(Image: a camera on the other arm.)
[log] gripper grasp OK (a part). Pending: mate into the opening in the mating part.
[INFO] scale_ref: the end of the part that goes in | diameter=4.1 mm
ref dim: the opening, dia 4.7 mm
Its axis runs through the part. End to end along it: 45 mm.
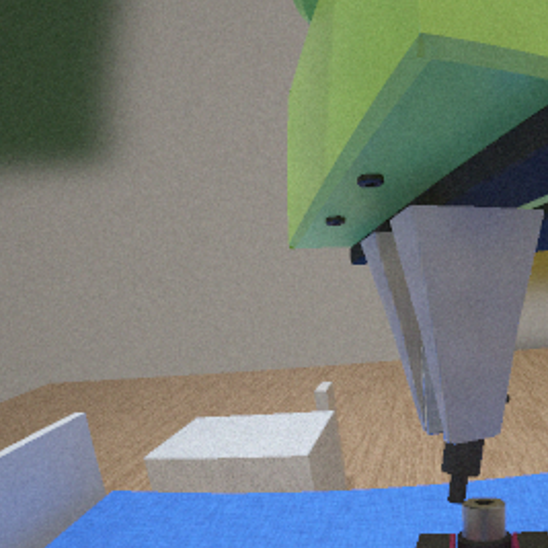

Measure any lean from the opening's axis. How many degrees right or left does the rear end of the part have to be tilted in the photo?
8° left.
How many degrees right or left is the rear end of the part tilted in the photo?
8° right.
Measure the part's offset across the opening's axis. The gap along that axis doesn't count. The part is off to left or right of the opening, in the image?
Left
